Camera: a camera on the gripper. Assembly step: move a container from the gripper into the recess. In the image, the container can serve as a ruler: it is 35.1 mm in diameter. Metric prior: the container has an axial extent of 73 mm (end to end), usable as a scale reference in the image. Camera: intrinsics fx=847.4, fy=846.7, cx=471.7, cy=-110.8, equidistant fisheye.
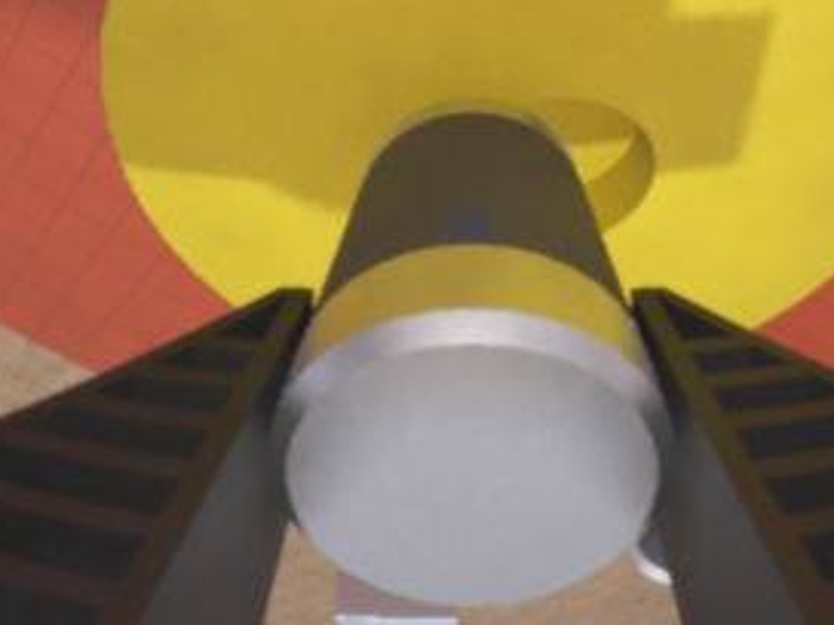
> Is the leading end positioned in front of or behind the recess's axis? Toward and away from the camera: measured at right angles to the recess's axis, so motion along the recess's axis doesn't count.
in front

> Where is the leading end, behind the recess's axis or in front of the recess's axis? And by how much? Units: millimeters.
in front, 5.4 mm

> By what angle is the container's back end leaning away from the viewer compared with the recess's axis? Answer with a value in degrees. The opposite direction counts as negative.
-25

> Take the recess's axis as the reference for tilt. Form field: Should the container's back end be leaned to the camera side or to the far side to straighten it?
The back end should be leaned 25° to the far side.

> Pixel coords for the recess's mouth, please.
[550, 179]

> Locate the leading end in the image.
[472, 197]

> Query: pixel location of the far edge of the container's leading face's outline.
[481, 280]

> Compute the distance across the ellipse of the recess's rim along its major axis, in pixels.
214 px

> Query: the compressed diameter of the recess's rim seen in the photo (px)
148 px

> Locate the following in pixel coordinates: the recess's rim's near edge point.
[545, 98]

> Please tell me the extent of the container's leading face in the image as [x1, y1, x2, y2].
[376, 106, 567, 280]

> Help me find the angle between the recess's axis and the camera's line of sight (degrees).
45°

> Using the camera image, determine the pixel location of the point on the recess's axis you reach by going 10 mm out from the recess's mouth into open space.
[556, 221]

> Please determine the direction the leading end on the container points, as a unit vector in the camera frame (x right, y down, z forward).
[0.00, 0.00, 1.00]

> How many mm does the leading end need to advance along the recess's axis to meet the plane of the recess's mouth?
7.8 mm

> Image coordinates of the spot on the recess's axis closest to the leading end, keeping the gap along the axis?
[554, 211]

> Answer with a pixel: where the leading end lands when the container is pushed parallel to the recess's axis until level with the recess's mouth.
[470, 164]
